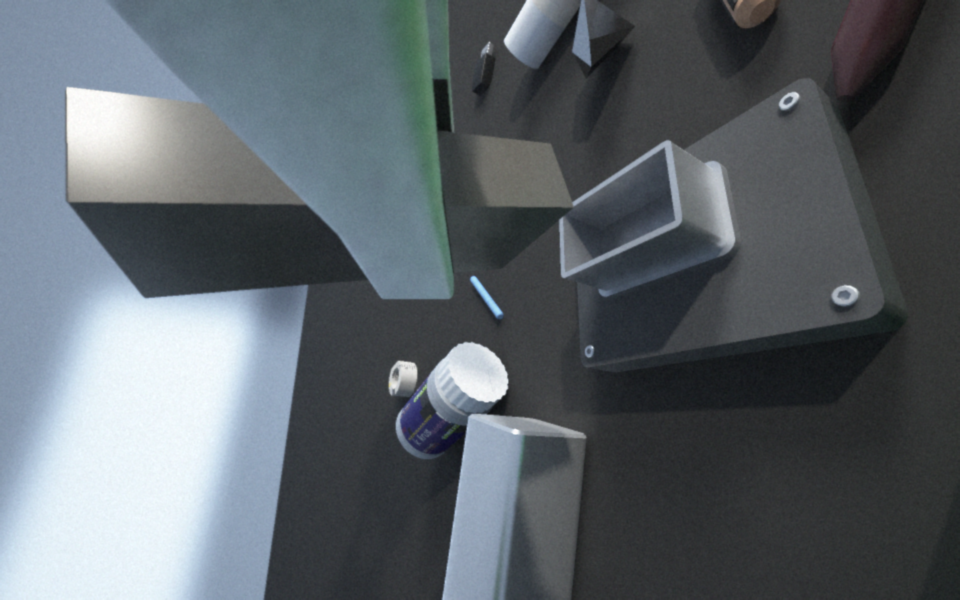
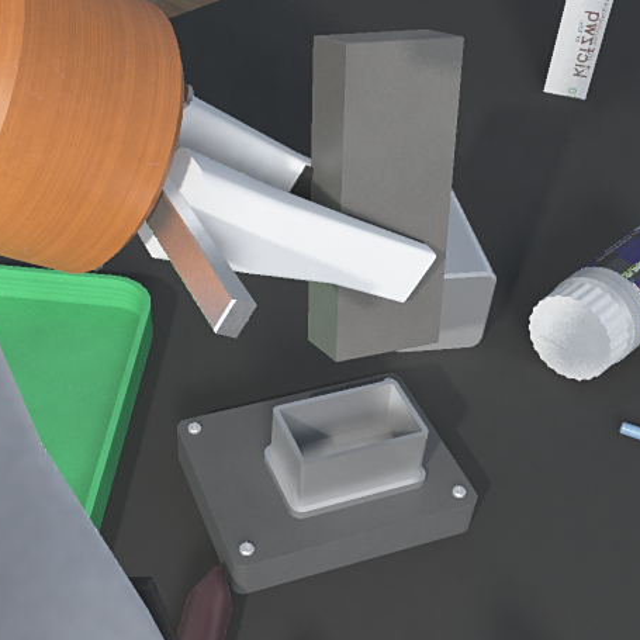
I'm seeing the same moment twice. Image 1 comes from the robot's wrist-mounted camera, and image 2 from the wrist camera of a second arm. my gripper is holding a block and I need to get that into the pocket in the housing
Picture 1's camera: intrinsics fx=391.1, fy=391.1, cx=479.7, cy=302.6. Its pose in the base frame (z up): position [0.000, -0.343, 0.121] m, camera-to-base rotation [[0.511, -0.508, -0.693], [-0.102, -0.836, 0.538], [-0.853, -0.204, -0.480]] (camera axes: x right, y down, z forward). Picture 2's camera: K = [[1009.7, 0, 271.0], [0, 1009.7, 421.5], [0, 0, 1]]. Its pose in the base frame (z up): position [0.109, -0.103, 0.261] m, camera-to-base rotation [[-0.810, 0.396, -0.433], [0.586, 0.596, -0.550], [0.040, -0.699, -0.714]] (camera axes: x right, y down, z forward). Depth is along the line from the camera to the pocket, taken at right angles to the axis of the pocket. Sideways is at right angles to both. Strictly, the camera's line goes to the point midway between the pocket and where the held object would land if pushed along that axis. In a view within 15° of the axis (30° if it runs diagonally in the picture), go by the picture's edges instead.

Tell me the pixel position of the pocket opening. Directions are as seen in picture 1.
[609, 216]
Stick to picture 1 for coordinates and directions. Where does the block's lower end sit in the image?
[524, 213]
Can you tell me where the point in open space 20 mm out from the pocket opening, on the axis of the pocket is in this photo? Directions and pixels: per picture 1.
[558, 193]
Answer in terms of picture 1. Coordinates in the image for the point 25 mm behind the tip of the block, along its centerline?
[442, 213]
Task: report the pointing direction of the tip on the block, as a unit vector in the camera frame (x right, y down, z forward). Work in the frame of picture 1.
[0.86, -0.11, 0.50]
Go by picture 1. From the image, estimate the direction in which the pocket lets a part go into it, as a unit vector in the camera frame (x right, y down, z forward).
[0.85, 0.20, 0.48]
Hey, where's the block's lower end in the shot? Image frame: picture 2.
[373, 341]
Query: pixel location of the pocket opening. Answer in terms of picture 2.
[350, 420]
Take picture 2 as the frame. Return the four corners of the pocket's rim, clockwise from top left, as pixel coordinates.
[278, 409], [392, 383], [422, 431], [304, 460]
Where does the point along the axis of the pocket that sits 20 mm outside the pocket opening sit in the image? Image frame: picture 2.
[356, 373]
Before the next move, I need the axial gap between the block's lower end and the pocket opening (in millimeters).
26.5
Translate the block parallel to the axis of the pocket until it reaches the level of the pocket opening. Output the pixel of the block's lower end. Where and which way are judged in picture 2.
[363, 404]
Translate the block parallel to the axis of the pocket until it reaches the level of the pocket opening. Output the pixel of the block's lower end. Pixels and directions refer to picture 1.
[593, 240]
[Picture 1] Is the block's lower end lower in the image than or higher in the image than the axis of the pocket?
lower
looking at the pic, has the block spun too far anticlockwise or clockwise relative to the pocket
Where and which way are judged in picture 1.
anticlockwise
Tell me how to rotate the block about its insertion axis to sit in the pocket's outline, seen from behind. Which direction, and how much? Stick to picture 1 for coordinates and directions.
Clockwise, 4 degrees
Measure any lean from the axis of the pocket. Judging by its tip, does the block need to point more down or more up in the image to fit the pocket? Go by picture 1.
down
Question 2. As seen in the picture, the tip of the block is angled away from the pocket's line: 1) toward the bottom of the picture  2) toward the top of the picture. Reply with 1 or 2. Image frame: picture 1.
2
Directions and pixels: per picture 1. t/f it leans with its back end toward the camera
true
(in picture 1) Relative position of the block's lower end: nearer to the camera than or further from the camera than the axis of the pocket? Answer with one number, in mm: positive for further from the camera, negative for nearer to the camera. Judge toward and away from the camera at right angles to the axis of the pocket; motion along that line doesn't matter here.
+1.8
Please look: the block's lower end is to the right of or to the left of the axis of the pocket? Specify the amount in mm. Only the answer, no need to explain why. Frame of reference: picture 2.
3.5 mm right
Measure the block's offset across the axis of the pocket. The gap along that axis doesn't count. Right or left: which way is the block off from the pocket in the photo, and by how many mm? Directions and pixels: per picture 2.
Right, 3.5 mm
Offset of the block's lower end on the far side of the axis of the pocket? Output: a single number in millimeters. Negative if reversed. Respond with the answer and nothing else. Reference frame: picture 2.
+7.7
